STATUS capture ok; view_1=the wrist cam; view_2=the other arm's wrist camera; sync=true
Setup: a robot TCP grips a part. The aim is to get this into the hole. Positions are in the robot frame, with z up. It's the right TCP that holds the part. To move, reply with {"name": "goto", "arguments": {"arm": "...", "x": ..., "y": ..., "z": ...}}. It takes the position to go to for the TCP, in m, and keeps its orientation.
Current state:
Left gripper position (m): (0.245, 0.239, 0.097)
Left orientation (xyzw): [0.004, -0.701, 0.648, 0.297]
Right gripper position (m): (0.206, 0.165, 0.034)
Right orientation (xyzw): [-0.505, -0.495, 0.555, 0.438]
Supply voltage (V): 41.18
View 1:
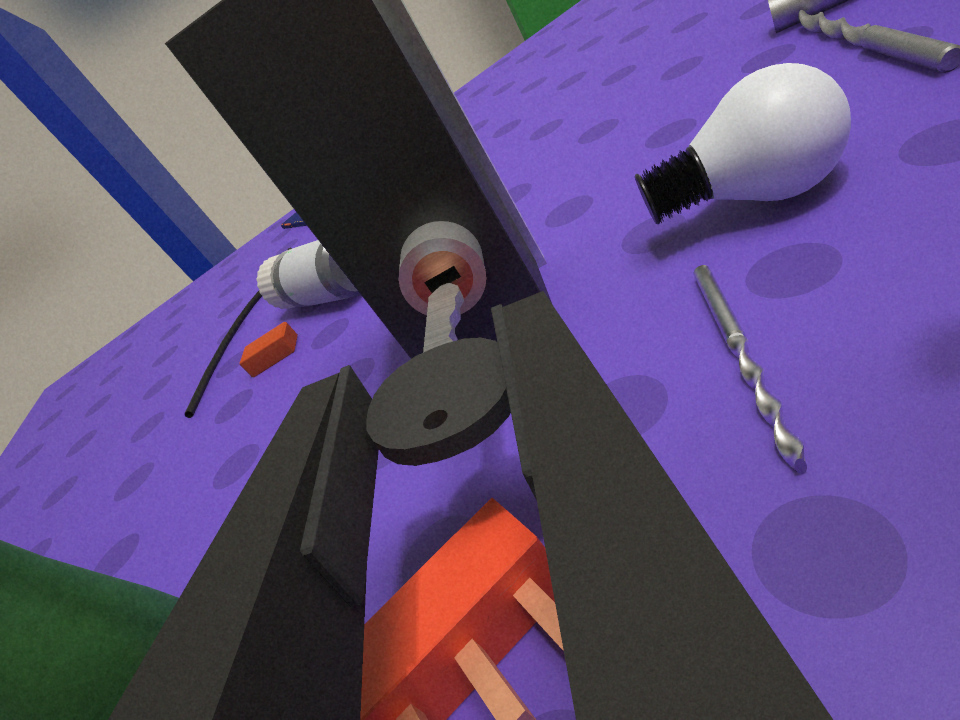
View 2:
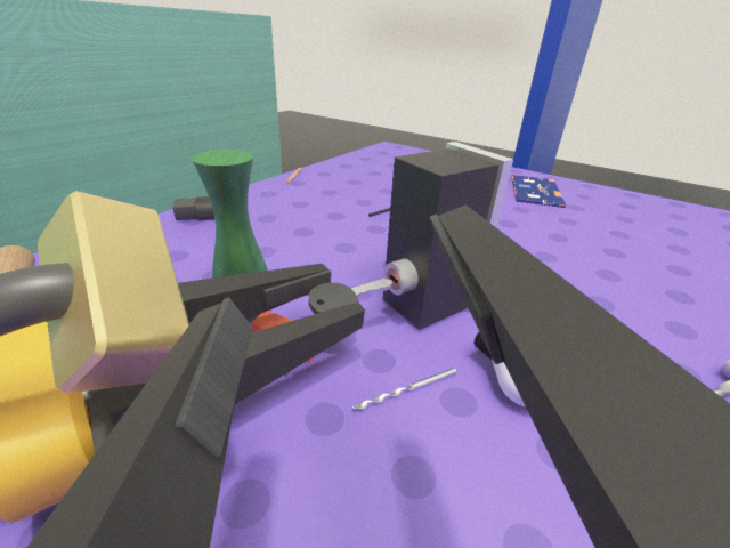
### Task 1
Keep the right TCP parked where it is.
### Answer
{"name": "goto", "arguments": {"arm": "right", "x": 0.206, "y": 0.165, "z": 0.034}}
